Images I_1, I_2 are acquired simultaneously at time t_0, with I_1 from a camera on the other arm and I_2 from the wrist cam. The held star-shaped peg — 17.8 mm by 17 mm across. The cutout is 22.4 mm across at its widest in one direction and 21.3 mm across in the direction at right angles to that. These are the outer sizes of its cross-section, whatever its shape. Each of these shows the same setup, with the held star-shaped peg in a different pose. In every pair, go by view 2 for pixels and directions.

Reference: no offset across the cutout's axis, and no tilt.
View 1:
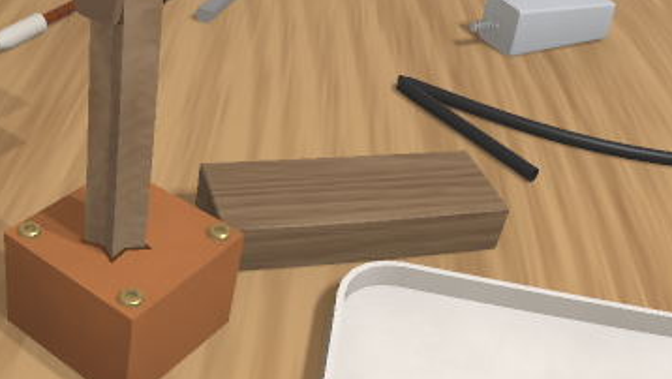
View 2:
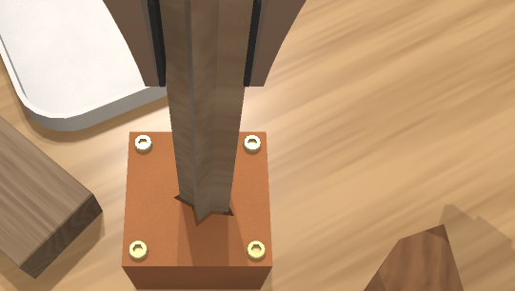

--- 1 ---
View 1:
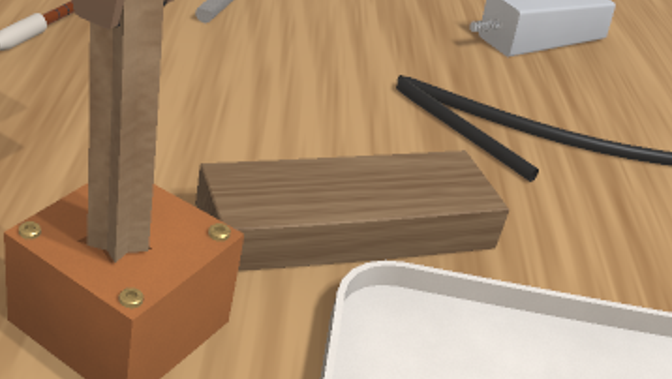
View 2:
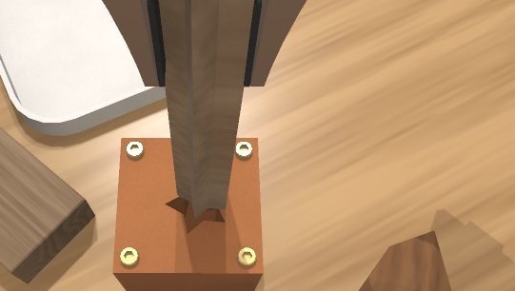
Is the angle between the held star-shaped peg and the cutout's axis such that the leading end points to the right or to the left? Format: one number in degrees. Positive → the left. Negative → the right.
+0.5
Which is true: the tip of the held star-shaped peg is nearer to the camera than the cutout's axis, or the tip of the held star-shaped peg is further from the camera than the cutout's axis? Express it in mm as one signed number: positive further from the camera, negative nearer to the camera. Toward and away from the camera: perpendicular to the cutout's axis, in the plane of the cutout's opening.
+2.9
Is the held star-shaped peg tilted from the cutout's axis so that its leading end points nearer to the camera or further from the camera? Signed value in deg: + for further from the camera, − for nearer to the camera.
+0.5
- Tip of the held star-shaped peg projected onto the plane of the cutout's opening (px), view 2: (203, 196)
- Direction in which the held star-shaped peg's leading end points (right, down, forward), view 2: [-0.01, 0.32, 0.95]
